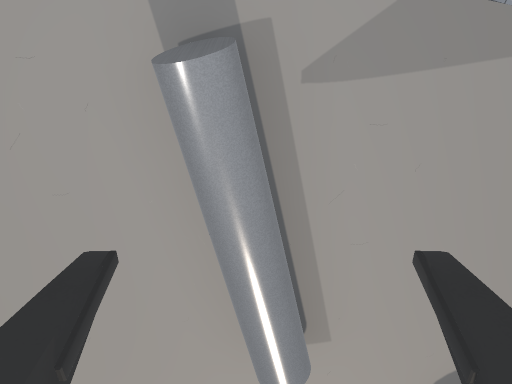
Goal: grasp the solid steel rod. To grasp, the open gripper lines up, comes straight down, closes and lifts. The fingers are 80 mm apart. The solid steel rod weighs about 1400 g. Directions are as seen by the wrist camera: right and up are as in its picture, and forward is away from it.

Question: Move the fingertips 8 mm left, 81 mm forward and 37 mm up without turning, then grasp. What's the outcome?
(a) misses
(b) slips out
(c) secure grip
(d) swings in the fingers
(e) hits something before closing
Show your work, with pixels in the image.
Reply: Open fingertips: [157, 148] and [331, 147]
Their height above the table: 10 mm
Way in: clear.
The fingers overlap it by 24 mm from their tips.
Width at the pads: 34 mm
Once gripped, the pads press on it about 10° from head-on.
Weight: about 1400 g
Center of mass: [248, 245], 51 mm horizontally from the middle of where it's gripped
That's more twist than the pads can resist.
Answer: d

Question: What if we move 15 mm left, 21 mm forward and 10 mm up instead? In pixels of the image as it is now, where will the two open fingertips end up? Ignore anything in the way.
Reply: [92, 215] and [342, 215]

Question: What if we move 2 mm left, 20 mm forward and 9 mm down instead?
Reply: [130, 274] and [382, 274]

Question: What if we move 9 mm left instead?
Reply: [86, 255] and [381, 255]

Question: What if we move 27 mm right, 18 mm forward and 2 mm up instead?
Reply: [221, 240] and [478, 240]

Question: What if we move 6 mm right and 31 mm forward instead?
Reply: [165, 242] and [398, 242]
